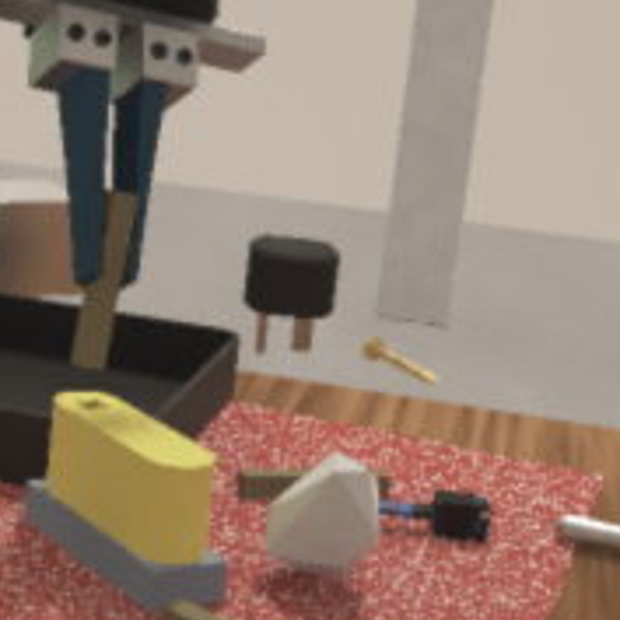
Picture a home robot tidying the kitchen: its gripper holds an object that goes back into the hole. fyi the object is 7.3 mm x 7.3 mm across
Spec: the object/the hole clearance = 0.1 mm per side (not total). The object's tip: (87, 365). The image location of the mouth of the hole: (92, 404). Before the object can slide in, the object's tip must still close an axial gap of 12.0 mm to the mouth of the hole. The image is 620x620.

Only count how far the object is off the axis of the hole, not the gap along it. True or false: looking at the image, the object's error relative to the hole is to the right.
False
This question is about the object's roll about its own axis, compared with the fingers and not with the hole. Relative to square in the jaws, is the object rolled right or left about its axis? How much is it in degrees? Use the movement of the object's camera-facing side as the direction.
Unclear from this view: somewhere between 39° left and 23° right. A closer look or another angle would help.
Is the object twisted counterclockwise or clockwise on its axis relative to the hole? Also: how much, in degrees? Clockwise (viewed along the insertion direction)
Hard to tell from this view: probably between 63° clockwise and 1° clockwise. I'd look again from closer, or from another side.
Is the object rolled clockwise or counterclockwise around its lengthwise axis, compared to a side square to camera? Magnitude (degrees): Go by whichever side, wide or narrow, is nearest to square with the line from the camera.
Can't tell exactly from this view: somewhere between 14° counterclockwise and 76° counterclockwise. I'd look again from closer, or from another side.
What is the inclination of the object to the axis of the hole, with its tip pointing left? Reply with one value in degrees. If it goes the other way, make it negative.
+6
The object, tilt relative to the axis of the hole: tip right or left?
Left
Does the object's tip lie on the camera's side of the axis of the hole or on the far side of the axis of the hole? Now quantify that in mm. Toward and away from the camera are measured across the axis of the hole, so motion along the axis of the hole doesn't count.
Hard to tell from this view: probably between 8 mm to the camera's side and 6 mm to the far side. I'd look again from closer, or from another side.
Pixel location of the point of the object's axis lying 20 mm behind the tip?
(101, 294)
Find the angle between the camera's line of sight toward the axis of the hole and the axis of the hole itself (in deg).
73
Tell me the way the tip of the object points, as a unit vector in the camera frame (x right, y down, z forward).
[-0.19, 0.98, 0.10]
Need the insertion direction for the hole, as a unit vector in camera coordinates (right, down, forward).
[-0.09, 0.97, 0.24]
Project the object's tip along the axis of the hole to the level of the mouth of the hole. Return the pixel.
(83, 407)
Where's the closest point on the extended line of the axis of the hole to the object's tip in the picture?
(96, 363)
